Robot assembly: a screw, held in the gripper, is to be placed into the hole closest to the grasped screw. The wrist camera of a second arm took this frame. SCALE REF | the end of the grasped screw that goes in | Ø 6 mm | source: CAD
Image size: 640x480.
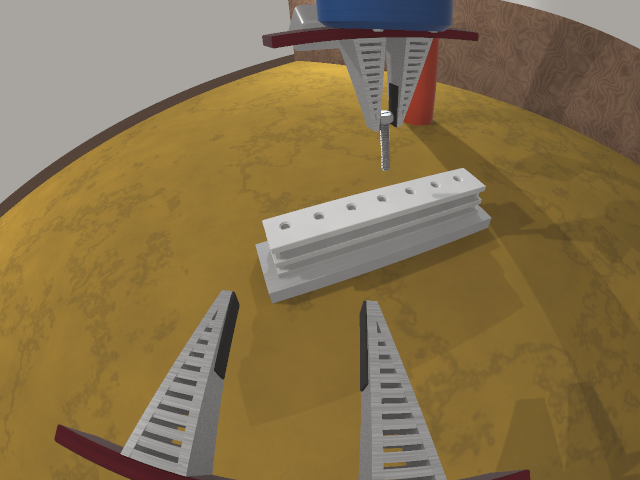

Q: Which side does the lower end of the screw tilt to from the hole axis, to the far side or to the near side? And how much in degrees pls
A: 1° to the near side
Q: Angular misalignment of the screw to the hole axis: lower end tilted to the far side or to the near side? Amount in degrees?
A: 1° to the near side
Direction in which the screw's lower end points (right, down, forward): [0.14, 0.72, 0.68]
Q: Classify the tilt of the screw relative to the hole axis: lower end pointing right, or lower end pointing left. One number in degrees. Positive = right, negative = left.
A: 4
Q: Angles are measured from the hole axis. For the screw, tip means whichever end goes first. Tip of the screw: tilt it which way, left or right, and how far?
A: 4° to the left
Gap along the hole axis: 24.2 mm
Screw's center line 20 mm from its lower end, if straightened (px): (387, 143)
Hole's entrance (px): (382, 198)
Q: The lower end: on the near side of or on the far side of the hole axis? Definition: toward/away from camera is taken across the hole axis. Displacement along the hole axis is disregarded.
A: Far side
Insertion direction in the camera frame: [0.07, 0.70, 0.71]
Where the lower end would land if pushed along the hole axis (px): (383, 196)
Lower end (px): (385, 168)
